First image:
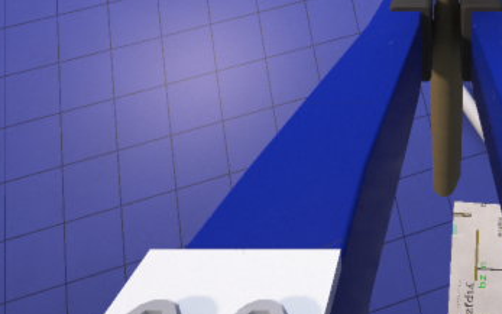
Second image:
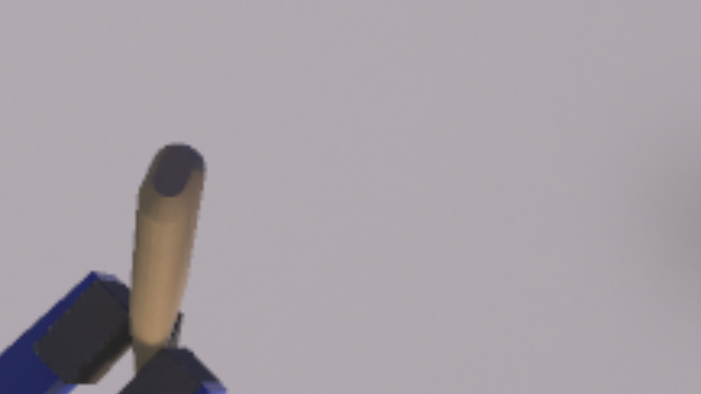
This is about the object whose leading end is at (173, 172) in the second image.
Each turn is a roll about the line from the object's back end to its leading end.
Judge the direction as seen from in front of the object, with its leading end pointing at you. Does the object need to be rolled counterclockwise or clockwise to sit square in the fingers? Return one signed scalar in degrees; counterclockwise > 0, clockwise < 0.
-23
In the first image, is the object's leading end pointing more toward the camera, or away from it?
Away
